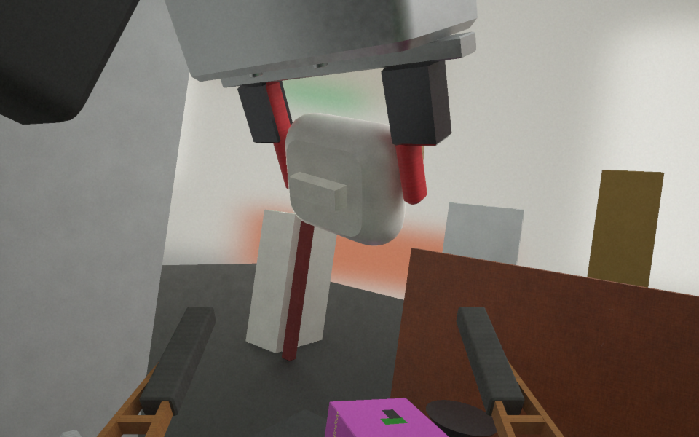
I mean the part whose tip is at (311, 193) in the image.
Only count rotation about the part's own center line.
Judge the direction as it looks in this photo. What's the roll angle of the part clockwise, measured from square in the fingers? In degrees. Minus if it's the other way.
9
